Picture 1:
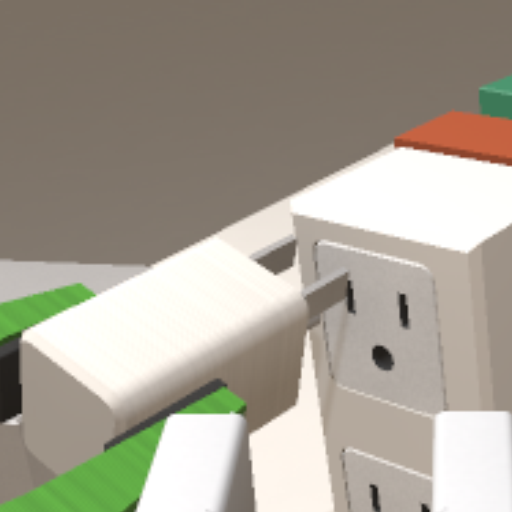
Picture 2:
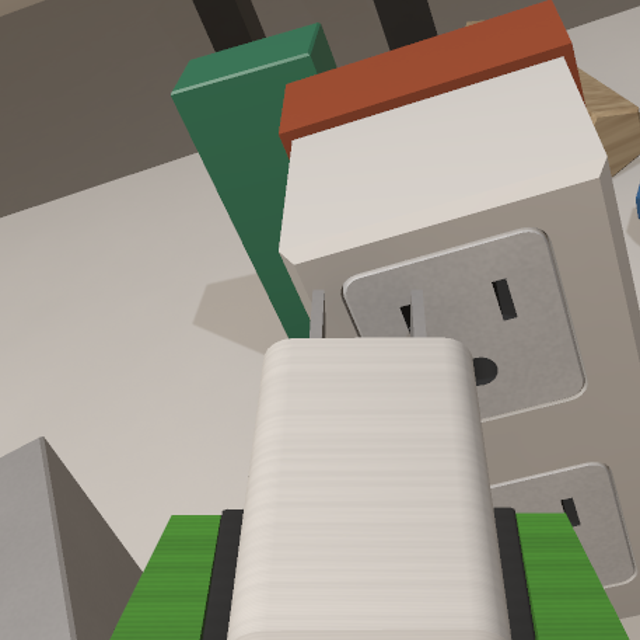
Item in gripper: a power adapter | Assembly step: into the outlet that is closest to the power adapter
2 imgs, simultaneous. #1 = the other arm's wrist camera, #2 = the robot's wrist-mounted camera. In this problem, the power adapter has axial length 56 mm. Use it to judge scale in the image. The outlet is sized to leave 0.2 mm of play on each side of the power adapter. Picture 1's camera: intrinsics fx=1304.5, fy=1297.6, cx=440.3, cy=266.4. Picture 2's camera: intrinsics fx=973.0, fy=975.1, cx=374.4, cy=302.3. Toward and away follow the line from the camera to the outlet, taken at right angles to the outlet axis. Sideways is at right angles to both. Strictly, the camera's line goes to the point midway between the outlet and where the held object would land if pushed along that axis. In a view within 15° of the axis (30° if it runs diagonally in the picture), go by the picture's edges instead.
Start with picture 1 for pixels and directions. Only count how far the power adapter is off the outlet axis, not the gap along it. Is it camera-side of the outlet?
No.
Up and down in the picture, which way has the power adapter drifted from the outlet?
Up
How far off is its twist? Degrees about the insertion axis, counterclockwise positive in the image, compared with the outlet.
-18
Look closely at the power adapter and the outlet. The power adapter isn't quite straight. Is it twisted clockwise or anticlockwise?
clockwise
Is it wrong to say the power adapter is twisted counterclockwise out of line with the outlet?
Yes
